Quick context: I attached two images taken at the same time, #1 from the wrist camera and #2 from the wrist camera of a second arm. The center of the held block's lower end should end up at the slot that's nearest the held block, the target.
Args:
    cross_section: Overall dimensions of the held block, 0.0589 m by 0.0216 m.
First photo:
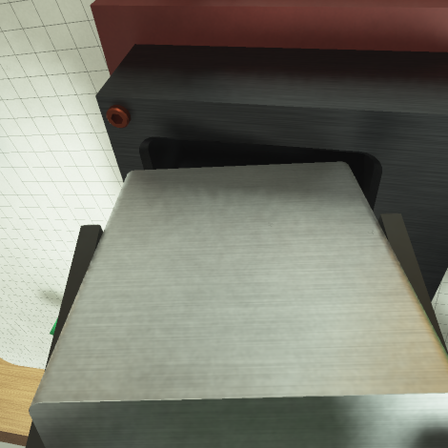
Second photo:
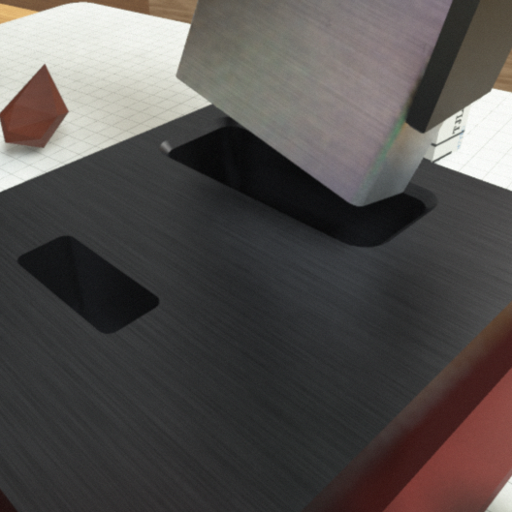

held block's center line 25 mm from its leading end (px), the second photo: (328, 26)
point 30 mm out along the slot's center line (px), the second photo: (294, 44)
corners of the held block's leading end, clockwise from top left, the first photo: (124, 170), (350, 161), (342, 230), (137, 237)
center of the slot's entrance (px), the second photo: (286, 170)
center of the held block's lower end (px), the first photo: (238, 201)
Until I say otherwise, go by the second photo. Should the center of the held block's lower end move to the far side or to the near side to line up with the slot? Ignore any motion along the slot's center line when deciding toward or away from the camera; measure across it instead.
near side
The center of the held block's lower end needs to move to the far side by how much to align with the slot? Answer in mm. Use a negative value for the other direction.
-3.3
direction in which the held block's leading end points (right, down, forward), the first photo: [0.01, -0.54, 0.84]
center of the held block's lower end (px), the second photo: (284, 130)
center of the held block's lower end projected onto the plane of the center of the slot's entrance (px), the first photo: (244, 180)
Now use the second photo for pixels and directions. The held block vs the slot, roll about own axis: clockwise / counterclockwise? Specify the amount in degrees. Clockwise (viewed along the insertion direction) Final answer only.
0°
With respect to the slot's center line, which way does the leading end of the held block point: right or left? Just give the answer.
left
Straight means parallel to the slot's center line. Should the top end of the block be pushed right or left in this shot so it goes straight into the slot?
Left.
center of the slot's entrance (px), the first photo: (254, 185)
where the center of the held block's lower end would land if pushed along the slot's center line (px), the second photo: (282, 163)
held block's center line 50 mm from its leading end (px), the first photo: (243, 343)
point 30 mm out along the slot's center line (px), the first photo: (233, 268)
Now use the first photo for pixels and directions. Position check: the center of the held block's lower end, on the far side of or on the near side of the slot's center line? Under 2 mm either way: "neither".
neither
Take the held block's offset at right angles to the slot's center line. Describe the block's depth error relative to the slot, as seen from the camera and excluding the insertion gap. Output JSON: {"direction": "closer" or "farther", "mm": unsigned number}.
{"direction": "closer", "mm": 1.1}
